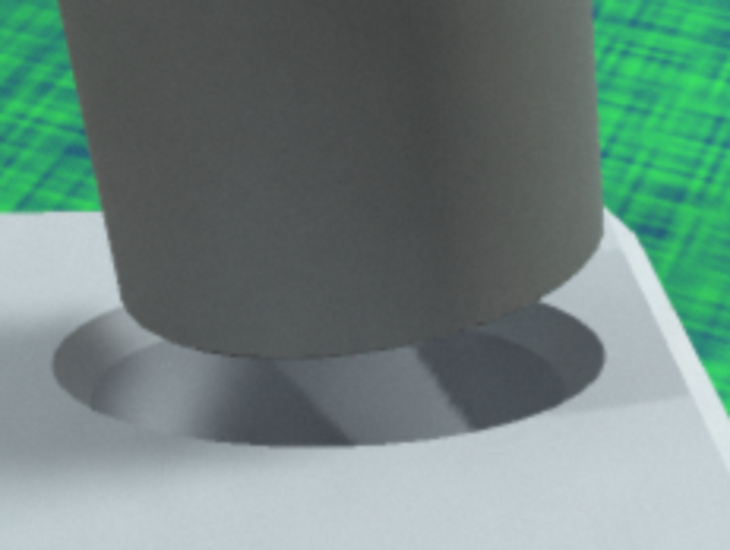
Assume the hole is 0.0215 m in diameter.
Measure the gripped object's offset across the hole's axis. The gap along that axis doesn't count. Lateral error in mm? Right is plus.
1.5 mm
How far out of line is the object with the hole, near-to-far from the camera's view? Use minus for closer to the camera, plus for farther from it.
-1.4 mm
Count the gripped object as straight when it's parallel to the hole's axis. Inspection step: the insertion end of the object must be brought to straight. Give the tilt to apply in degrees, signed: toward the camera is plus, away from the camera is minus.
6°
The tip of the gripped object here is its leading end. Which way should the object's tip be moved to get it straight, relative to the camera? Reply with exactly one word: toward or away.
toward
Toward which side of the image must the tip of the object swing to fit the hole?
Left
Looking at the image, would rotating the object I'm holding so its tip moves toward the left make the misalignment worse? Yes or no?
No
